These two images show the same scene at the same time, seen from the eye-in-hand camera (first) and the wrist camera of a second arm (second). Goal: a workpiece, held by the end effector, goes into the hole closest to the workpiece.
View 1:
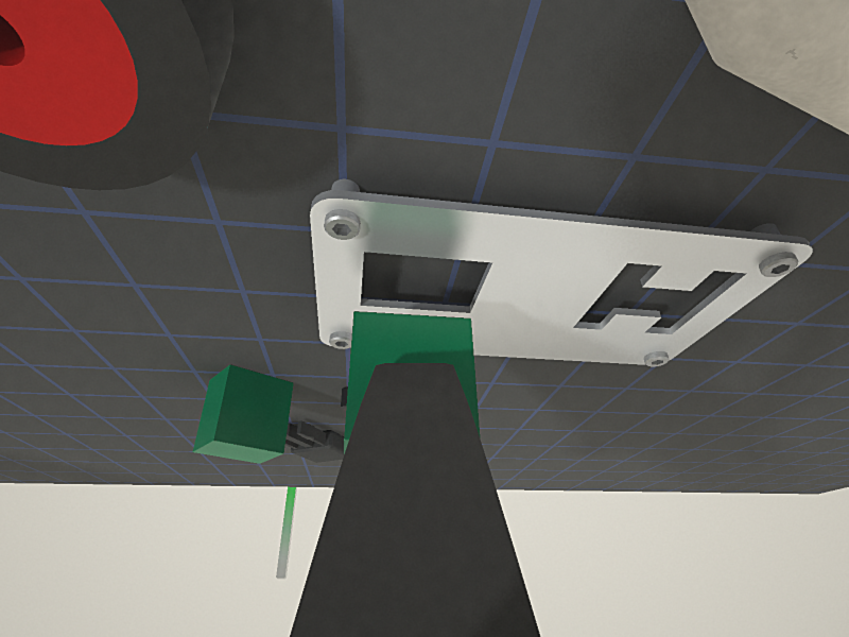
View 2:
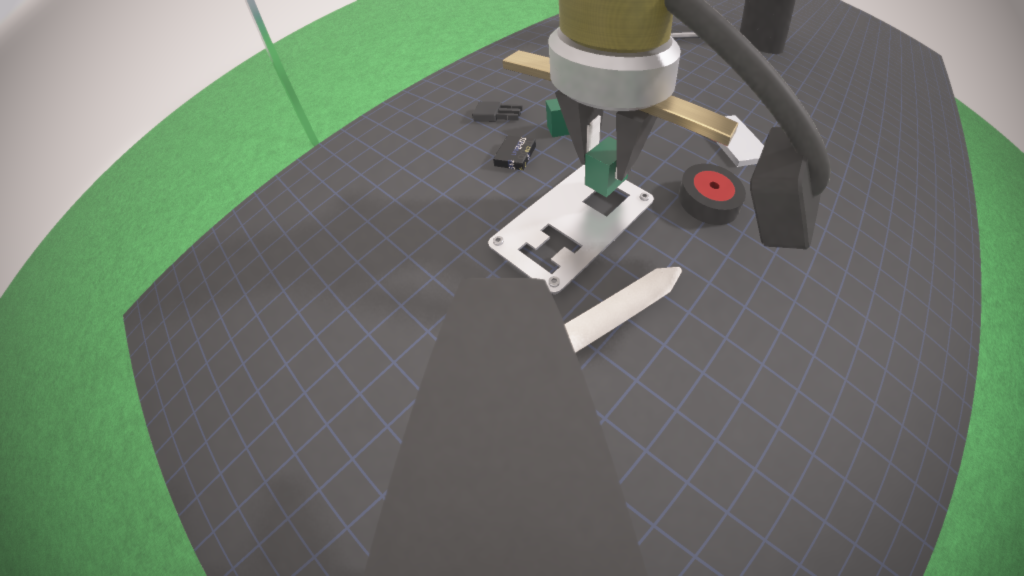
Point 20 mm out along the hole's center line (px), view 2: (608,173)
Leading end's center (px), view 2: (606,181)
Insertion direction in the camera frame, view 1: [-0.01, -0.86, 0.51]
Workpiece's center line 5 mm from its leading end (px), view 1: (408,357)
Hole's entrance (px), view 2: (606,198)
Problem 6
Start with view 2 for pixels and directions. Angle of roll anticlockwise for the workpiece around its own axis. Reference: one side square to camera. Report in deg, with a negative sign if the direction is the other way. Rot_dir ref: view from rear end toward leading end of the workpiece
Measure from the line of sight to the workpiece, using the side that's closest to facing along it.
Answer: -32
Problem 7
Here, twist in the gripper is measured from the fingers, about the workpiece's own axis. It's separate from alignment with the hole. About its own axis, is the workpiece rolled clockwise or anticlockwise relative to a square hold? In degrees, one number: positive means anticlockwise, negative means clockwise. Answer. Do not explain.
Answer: -7
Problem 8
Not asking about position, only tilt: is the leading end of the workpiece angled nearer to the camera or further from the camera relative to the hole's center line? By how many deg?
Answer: 0°
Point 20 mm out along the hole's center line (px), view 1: (423,373)
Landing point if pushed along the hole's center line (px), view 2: (605,194)
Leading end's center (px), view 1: (408,335)
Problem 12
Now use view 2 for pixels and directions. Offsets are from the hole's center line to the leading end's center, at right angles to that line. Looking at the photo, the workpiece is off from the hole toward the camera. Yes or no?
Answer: No
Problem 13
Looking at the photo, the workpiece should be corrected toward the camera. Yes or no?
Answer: Yes
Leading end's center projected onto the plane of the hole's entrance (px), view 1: (408,292)
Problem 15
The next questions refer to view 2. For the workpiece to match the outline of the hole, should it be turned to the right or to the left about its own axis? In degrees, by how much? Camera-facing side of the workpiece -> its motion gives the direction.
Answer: Left, 1°
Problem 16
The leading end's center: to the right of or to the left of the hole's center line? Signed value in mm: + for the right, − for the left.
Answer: -1.0
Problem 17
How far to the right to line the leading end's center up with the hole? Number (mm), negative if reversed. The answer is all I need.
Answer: +1.0
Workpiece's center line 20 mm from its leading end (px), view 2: (608,156)
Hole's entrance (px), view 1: (422,285)
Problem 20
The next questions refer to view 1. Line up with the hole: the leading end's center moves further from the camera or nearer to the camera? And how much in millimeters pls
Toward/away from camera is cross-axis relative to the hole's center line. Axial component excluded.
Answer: Nearer, 2.5 mm
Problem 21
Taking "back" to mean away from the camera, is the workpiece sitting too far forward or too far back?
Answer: too far back
